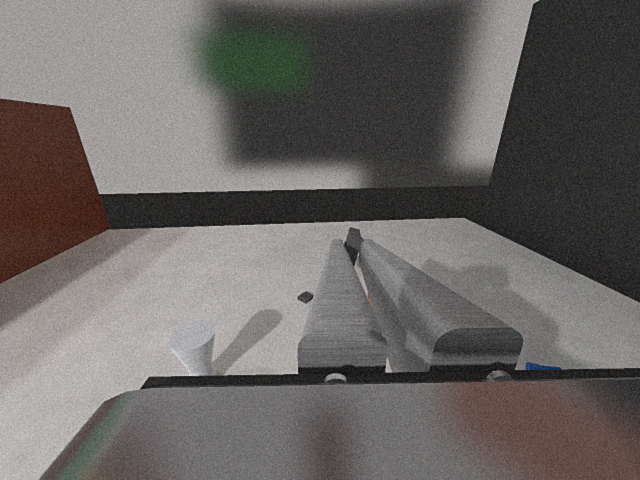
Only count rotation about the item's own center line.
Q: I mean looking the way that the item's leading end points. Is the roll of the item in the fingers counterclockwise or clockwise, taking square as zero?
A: Clockwise
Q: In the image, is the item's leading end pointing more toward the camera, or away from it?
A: Away
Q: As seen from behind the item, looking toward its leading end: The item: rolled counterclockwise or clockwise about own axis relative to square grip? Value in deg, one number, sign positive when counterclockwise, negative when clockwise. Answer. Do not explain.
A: -12
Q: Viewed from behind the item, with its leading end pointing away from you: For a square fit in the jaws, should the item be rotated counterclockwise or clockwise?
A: Counterclockwise
